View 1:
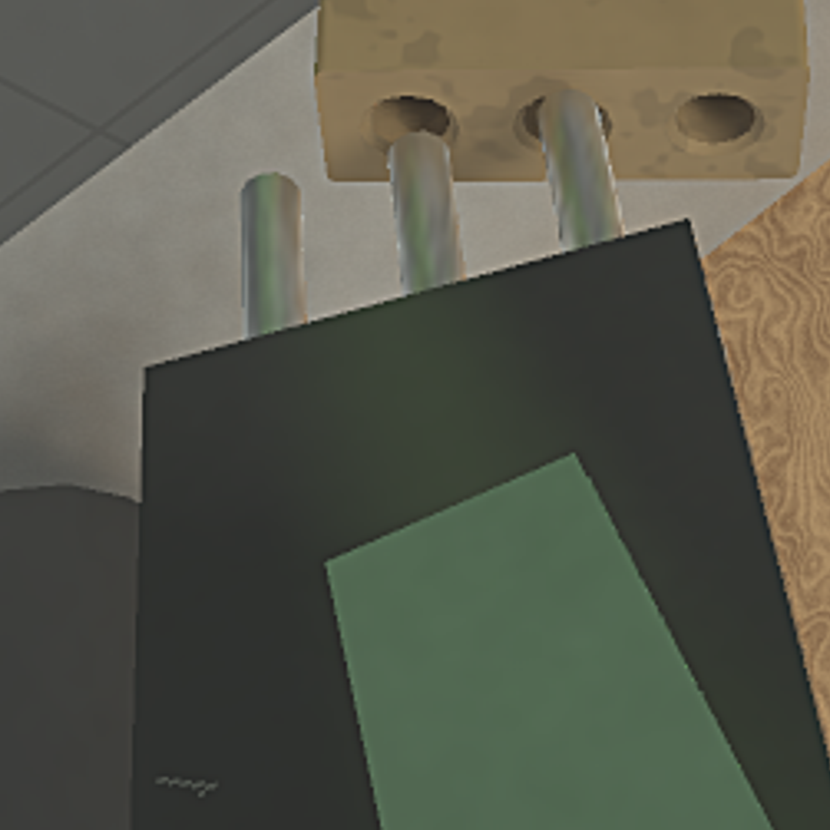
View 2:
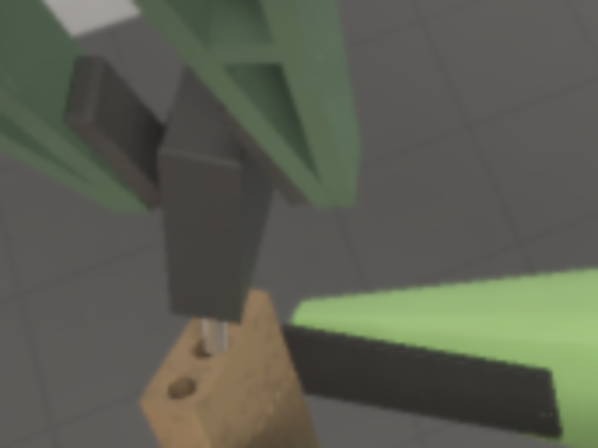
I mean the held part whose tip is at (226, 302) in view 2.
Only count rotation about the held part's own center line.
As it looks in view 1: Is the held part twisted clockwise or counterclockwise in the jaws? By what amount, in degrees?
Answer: clockwise, 1°
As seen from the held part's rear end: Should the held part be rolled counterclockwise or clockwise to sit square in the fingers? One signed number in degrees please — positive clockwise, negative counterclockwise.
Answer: -1
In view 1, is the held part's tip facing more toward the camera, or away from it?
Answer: away
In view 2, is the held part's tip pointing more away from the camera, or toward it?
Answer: away
